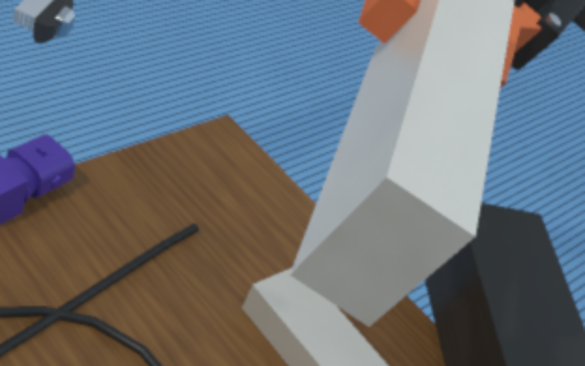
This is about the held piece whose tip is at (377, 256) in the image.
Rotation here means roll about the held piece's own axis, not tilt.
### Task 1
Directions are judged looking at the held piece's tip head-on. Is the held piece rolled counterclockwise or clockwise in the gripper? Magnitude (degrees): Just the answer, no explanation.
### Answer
4° counterclockwise
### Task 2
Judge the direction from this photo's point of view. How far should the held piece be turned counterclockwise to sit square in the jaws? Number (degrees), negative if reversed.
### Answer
-4
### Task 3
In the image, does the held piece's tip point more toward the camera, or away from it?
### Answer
toward
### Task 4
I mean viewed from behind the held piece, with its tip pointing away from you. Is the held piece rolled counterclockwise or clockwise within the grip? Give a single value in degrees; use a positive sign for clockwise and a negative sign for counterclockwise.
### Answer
+4
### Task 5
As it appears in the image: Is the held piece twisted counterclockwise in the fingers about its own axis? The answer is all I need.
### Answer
yes
